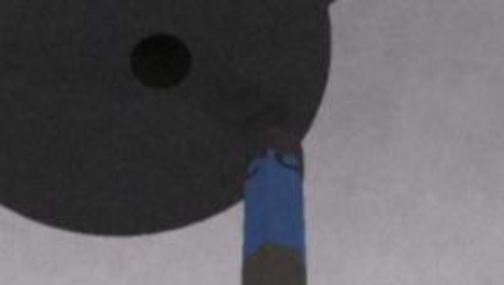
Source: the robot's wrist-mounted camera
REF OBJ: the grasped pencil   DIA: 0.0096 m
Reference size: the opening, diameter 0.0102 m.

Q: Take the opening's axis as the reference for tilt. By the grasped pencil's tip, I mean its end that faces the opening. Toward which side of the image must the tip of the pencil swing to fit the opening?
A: Left

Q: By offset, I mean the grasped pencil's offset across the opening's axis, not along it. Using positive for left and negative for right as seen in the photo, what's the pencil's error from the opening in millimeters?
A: -16 mm

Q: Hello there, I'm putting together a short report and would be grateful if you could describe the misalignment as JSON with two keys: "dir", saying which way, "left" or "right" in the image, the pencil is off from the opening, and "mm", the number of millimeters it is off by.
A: {"dir": "right", "mm": 16}

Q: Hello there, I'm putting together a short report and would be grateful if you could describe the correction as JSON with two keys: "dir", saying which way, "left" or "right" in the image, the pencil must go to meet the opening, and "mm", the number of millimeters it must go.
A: {"dir": "left", "mm": 16}

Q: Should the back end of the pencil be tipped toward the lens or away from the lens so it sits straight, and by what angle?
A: Away from the lens, 8°

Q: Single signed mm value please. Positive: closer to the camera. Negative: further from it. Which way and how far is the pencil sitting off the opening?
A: -13

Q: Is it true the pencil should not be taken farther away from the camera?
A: Yes
